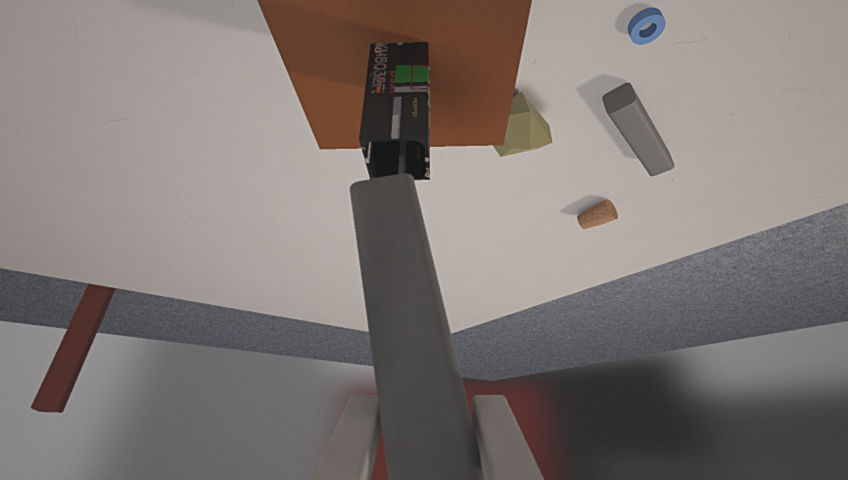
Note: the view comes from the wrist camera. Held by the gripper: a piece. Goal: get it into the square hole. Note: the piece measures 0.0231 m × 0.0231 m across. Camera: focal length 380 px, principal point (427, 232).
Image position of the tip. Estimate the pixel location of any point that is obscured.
(384, 196)
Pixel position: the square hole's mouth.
(397, 161)
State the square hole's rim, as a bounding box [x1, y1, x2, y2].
[363, 140, 426, 179]
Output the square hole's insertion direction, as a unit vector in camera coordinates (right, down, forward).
[0.00, -0.87, 0.49]
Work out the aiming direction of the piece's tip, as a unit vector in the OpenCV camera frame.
[-0.21, -0.85, 0.48]
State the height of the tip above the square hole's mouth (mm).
21.7 mm
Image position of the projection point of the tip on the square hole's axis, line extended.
(394, 205)
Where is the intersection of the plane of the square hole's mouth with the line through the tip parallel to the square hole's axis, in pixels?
(387, 151)
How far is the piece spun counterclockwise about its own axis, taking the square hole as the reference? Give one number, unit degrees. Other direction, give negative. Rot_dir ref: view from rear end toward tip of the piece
-2
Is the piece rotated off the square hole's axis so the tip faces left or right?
left
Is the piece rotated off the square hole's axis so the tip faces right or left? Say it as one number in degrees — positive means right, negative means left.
-12
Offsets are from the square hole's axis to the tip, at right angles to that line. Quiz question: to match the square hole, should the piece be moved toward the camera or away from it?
Away from it
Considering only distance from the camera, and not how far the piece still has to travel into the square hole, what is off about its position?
It is too close to the camera
